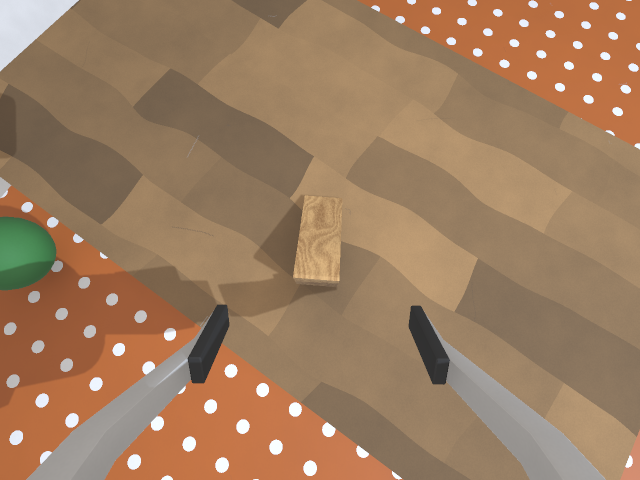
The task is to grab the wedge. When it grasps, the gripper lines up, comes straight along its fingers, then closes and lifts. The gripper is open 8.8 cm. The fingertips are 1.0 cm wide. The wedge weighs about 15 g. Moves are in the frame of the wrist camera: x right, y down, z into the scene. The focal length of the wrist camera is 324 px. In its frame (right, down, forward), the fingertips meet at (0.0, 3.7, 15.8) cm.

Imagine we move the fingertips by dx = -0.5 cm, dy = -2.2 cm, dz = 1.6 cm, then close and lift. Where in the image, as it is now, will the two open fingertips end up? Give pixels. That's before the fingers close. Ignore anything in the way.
(229, 266) and (392, 267)

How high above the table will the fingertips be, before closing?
3.5 cm

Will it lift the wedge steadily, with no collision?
No
